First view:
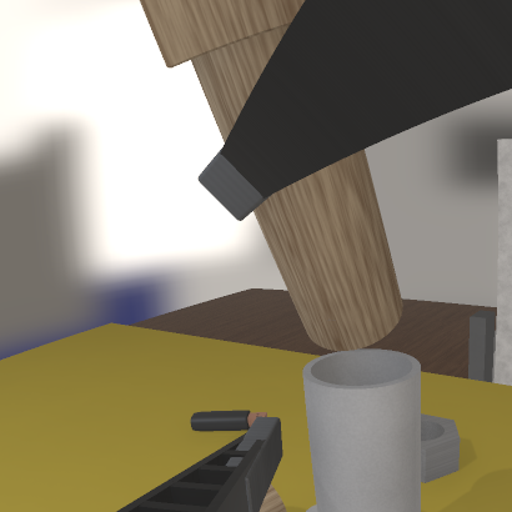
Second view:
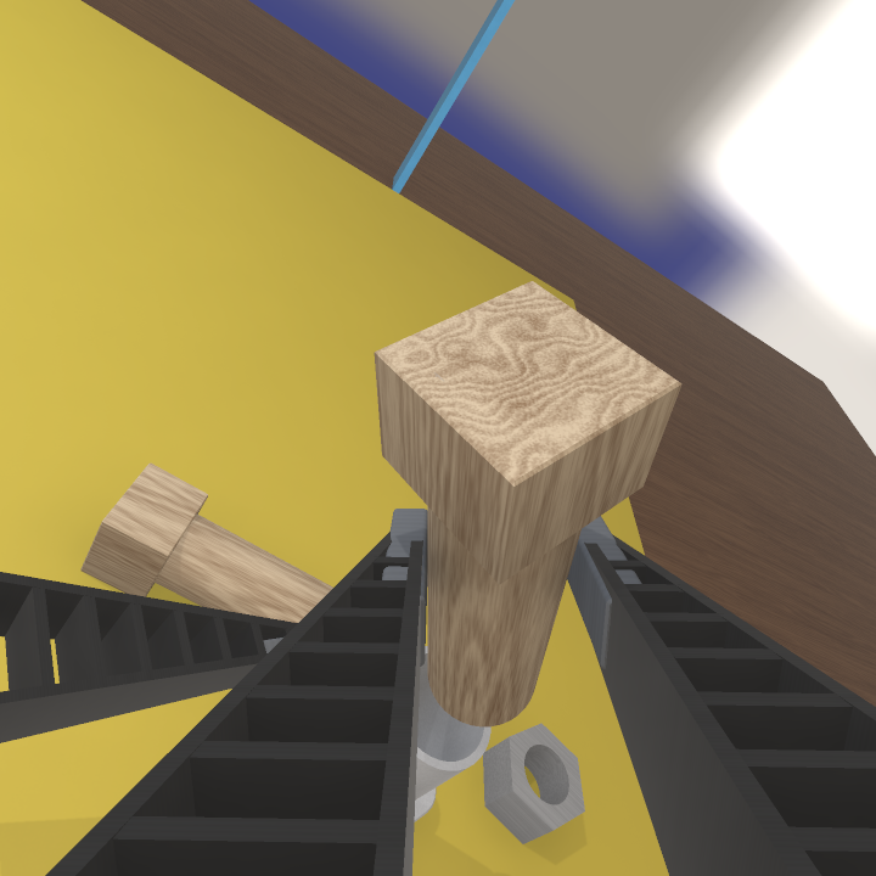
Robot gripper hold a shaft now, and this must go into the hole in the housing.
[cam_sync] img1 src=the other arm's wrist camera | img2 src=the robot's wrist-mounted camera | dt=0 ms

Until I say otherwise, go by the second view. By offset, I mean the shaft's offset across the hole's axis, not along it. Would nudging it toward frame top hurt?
Yes
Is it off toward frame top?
Yes
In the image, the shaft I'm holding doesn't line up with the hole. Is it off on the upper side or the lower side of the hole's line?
upper
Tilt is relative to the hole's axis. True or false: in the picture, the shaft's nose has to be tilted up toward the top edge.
True
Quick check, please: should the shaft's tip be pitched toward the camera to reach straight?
Yes
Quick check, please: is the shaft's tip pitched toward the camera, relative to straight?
No
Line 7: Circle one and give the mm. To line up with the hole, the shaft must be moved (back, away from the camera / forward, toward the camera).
Forward, toward the camera, 6.0 mm
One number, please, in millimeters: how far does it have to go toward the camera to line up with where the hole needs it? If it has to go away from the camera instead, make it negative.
+6.0 mm
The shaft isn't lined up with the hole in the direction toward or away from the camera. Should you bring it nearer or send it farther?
Nearer
